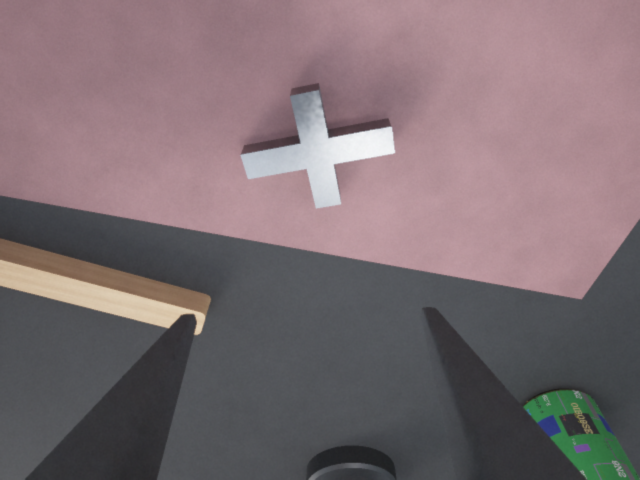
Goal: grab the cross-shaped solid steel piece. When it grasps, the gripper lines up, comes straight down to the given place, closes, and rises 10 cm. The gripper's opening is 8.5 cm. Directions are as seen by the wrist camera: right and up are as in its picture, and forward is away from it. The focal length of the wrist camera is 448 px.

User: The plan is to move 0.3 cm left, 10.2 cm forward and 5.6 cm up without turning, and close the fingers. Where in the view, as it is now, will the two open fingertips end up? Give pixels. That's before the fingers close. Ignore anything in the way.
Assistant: (237, 196) and (378, 192)

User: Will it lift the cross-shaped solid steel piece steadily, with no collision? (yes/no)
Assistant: yes
